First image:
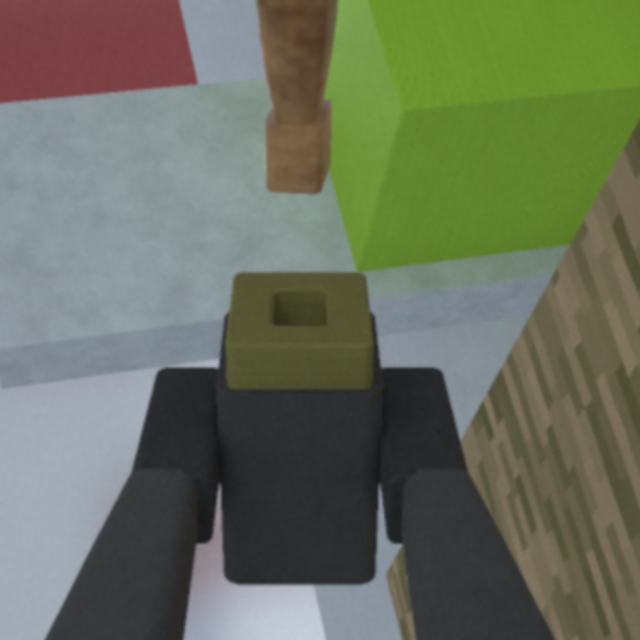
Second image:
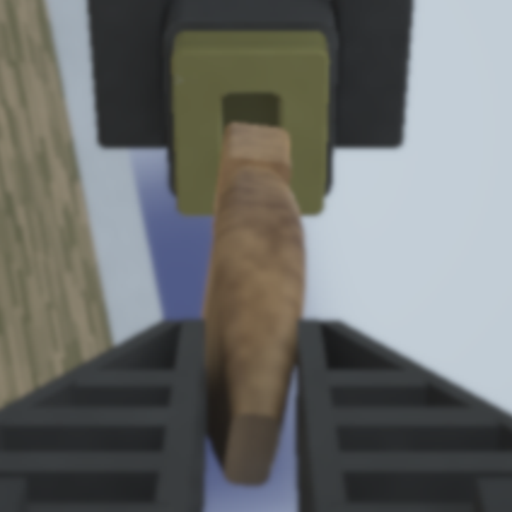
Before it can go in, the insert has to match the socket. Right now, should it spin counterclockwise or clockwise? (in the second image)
counterclockwise
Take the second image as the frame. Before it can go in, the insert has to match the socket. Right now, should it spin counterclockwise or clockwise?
counterclockwise
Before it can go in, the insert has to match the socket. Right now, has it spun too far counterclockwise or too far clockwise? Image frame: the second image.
clockwise
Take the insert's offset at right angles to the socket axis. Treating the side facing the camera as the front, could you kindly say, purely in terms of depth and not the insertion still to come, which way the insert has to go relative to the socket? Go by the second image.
Toward the back
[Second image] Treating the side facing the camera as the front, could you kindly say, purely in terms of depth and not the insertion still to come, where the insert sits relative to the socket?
In front of it
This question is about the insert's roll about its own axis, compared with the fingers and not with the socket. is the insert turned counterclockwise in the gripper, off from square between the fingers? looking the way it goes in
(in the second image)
no
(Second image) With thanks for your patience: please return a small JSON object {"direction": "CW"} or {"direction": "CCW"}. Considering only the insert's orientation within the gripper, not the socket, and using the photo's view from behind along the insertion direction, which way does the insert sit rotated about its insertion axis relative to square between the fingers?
{"direction": "CW"}
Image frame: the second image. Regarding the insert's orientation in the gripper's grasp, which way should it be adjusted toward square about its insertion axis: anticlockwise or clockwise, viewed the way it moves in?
Anticlockwise
